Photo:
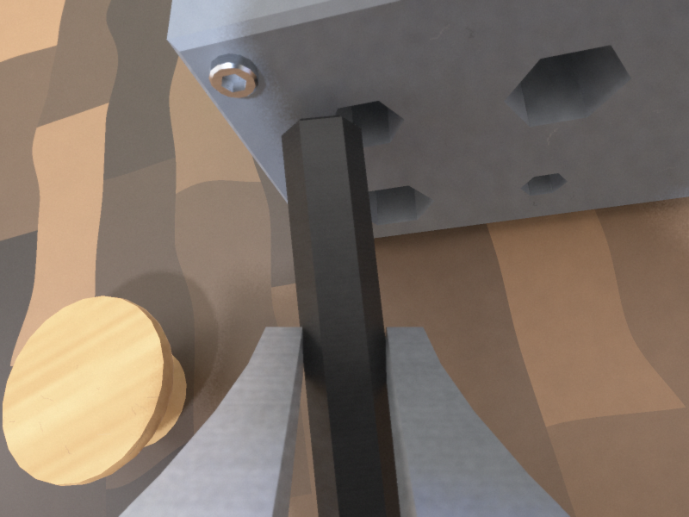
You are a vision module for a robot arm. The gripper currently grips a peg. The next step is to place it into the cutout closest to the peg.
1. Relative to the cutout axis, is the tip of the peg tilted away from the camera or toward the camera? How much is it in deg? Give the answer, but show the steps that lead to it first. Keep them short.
If it were straight, the peg would be seen about 53° from end-on
It's seen about 69° from end-on
Its back end leans 69 - 53 = 16° away from the camera, so its tip points toward the camera
=> toward, 16°
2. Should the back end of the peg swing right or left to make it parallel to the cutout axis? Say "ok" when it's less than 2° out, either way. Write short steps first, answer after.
Tip at [320, 129]
30 mm back along its center line: [346, 366]
If it were straight, that would be at [324, 364]
The difference has a component of 19.0 px right
At about 8.82 px/mm, that's 19.0 / 8.82 = 2.2 mm
Its back end leans asin(2.2 / 30) = 4° that way, so its tip points left
=> left
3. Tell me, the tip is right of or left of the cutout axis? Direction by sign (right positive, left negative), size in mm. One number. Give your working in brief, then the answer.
Tip at [320, 129], cutout at [365, 126]
Gap along the axis ≈ 2.8 mm
Pushed straight in, it lands at [320, 111]
Its miss has a component of 44.1 px left
Scale that way ≈ 7.49 px/mm
Offset = 44.1 / 7.49 = 5.9 mm
=> -5.9
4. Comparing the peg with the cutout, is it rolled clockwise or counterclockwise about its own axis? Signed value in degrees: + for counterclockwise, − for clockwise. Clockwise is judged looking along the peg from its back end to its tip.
-14
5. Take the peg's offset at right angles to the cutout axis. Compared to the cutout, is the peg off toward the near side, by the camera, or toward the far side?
Toward the near side, 3.5 mm.
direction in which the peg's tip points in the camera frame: [-0.11, -0.99, 0.11]
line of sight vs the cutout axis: 53°
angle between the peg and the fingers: 59°
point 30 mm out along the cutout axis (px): [377, 343]
